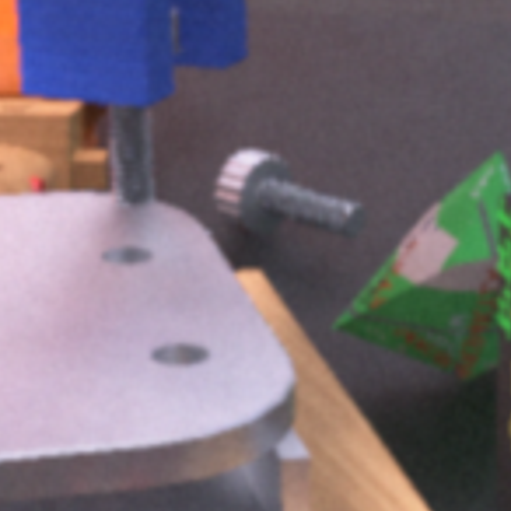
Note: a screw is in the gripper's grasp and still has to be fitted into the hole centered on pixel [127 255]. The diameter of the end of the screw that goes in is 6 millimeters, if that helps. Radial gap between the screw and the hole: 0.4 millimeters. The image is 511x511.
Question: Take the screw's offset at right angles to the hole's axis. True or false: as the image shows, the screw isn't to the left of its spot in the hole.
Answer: True

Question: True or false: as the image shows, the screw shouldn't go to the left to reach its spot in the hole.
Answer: False

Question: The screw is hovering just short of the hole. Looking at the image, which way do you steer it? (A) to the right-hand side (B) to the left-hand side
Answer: B

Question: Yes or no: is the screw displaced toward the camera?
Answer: No
